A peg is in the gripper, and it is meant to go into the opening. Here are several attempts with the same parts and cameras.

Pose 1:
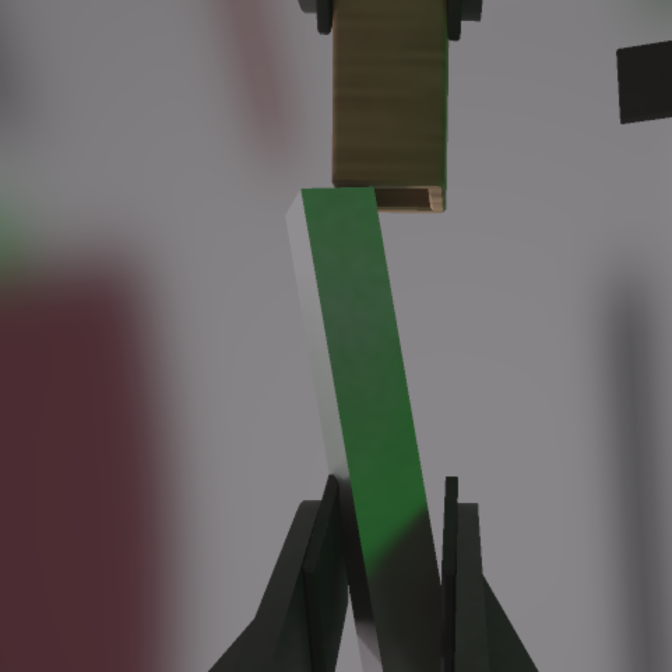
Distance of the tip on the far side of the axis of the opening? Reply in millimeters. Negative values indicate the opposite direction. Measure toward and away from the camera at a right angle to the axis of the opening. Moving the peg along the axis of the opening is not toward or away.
-2.7
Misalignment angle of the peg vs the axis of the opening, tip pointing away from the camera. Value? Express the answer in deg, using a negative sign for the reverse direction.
4
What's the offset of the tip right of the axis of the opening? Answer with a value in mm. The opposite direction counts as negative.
-6.8
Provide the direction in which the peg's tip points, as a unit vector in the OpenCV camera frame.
[-0.17, -0.99, -0.01]
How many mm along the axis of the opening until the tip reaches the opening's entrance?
1.2 mm

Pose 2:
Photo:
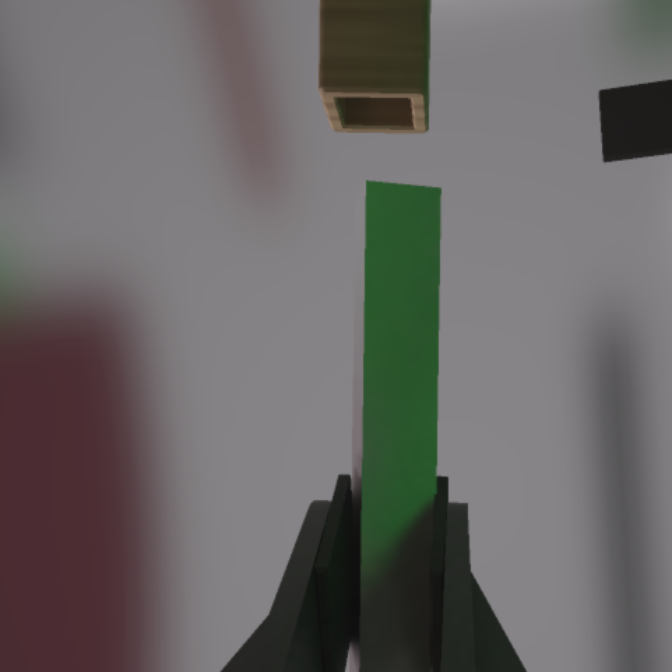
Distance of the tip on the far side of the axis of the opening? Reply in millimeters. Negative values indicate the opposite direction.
-8.2
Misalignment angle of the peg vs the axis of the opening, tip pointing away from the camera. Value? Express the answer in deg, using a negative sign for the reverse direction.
0
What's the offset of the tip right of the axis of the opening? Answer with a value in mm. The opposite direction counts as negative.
2.4
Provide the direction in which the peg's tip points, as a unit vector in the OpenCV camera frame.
[0.02, -1.00, -0.02]
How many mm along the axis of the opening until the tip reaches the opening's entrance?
11.7 mm

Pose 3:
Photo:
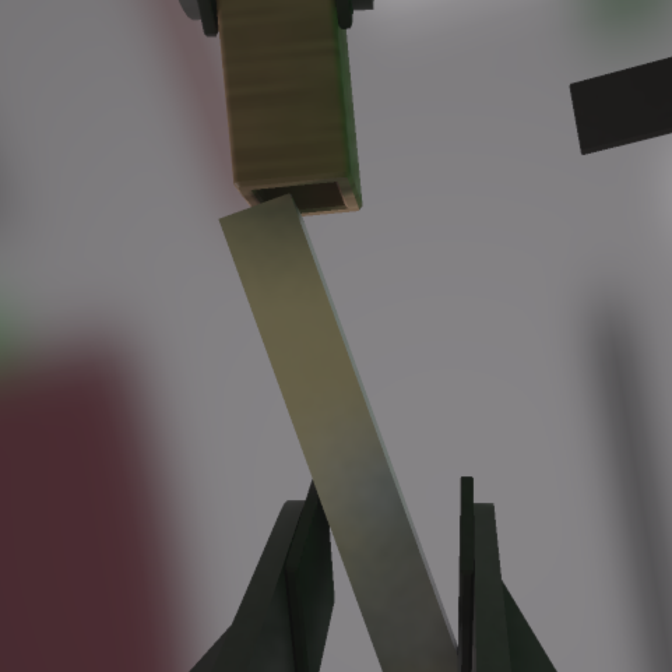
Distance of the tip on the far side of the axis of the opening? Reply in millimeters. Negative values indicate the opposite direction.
1.7
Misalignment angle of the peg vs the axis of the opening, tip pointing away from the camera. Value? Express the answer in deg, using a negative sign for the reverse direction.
3
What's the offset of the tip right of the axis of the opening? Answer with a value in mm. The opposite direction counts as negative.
-4.3
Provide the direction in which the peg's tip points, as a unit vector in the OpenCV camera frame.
[-0.34, -0.94, 0.00]
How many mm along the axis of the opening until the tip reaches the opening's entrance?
1.2 mm

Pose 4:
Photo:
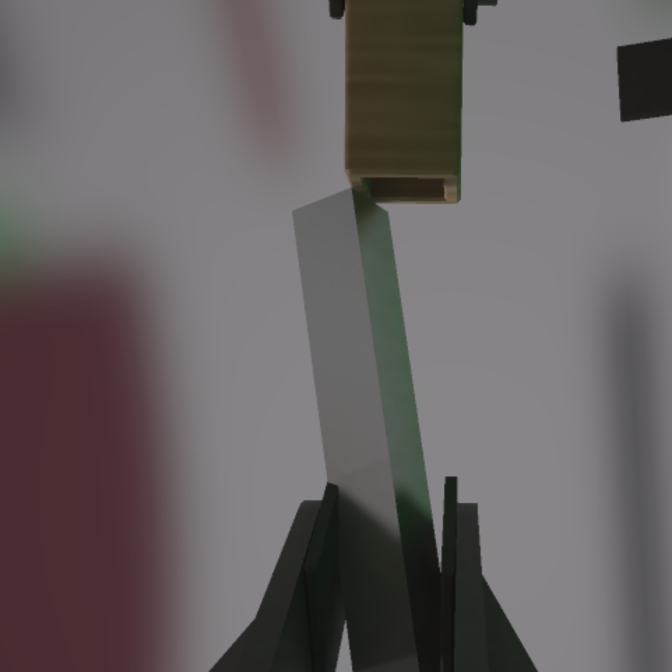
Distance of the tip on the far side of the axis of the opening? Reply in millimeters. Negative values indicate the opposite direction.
4.5
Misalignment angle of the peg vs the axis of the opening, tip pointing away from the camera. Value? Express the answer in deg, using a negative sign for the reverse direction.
11
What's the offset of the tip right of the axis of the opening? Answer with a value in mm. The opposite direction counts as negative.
-7.0
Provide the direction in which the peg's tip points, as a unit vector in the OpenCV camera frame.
[-0.15, -0.98, 0.12]
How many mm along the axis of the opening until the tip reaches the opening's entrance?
1.4 mm

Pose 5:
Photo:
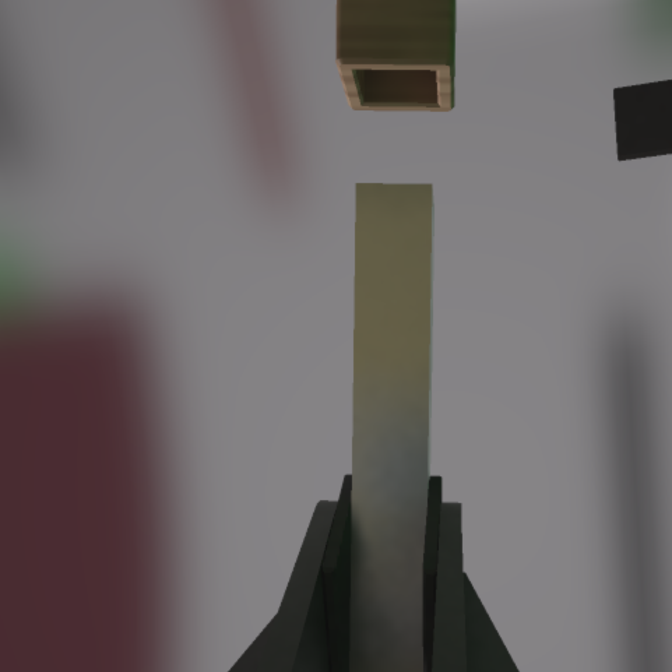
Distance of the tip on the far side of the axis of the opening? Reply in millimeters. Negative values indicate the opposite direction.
0.0
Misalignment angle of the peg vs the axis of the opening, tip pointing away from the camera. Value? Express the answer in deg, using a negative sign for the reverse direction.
0
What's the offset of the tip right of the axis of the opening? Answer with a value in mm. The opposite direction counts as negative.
0.0
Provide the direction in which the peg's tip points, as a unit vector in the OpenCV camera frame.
[0.02, -1.00, -0.02]
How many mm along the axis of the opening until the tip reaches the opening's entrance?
11.1 mm

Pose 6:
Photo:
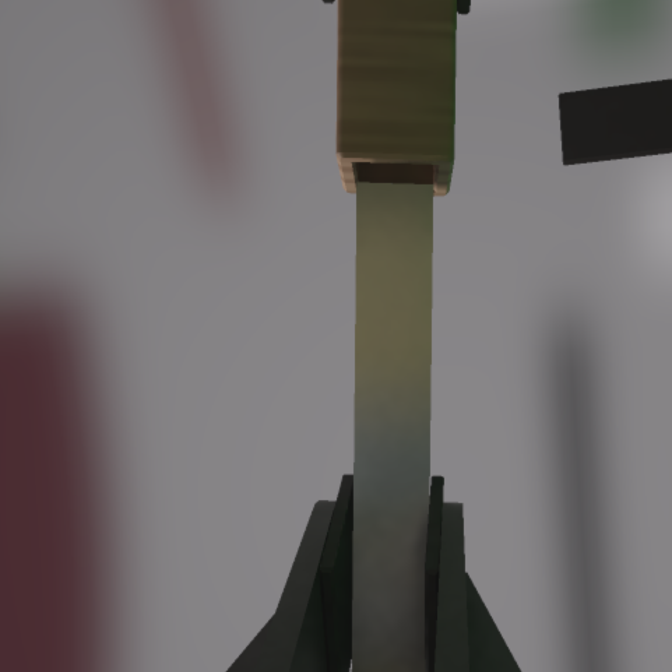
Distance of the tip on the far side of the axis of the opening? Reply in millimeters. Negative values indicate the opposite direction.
0.0
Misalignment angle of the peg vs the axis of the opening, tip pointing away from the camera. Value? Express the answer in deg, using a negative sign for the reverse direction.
0
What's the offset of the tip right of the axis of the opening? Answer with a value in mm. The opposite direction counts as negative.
0.0
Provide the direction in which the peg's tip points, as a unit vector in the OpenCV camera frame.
[0.01, -1.00, -0.03]
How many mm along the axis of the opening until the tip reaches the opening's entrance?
1.8 mm

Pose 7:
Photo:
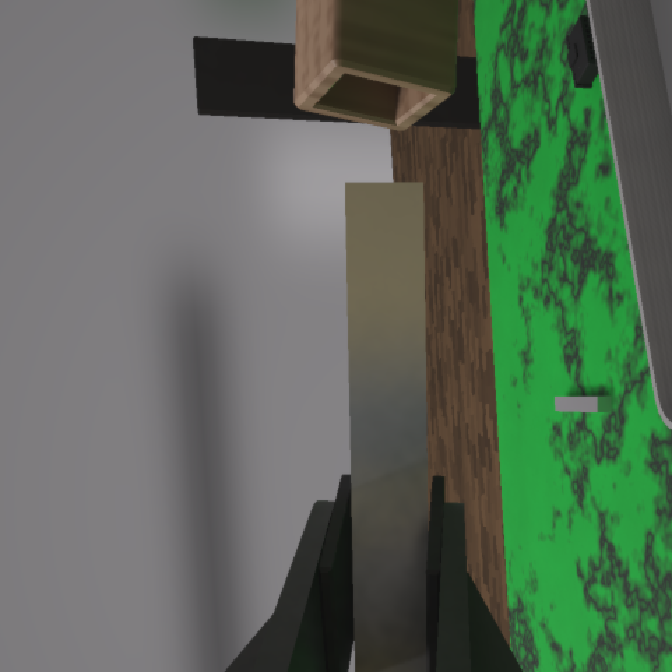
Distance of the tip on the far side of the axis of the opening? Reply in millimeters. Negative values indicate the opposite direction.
9.2
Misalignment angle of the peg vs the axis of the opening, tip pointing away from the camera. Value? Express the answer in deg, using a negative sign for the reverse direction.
-1
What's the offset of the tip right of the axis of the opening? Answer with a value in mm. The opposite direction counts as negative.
1.4
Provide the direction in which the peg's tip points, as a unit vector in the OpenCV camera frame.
[-0.01, -1.00, -0.08]
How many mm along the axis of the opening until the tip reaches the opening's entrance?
5.6 mm

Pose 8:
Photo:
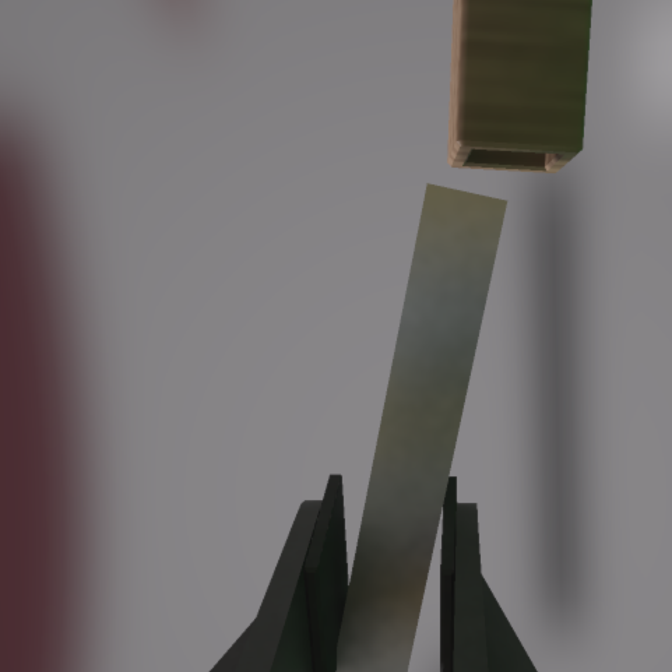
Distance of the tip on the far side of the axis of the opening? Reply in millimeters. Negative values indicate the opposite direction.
0.0
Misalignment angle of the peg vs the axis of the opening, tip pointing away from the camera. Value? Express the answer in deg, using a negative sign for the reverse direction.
0
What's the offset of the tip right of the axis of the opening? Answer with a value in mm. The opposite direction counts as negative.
-4.1
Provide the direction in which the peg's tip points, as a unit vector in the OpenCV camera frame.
[0.21, -0.96, -0.19]
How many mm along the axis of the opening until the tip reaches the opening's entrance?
3.6 mm
